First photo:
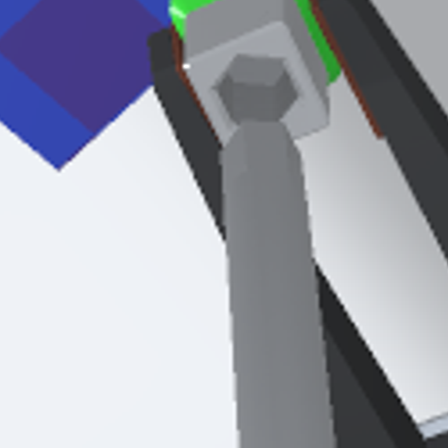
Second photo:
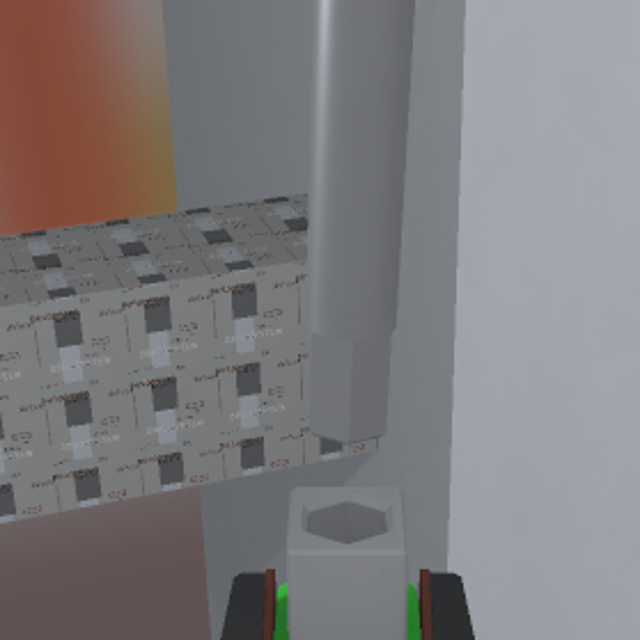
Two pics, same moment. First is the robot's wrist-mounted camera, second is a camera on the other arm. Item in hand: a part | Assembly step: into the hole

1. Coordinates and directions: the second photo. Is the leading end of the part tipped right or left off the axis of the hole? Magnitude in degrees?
left, 2 degrees
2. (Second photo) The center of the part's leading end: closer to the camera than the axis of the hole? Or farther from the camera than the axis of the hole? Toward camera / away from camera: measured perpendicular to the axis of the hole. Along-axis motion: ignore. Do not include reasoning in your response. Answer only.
closer
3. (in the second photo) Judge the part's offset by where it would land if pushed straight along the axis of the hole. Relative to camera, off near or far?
Near
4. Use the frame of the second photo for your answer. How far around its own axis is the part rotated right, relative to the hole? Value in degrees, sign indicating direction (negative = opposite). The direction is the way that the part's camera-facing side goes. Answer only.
2
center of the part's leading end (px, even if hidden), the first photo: (260, 151)
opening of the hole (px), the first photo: (257, 95)
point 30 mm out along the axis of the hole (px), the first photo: (259, 259)
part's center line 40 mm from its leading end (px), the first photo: (281, 387)
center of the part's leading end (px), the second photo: (346, 427)
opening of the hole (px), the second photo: (347, 517)
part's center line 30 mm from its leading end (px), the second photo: (360, 86)
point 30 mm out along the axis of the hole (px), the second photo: (346, 202)
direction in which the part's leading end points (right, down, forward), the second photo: [-0.03, 0.87, 0.50]
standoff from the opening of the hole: 9.6 mm
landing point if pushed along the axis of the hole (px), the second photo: (346, 521)
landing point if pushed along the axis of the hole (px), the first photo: (260, 102)
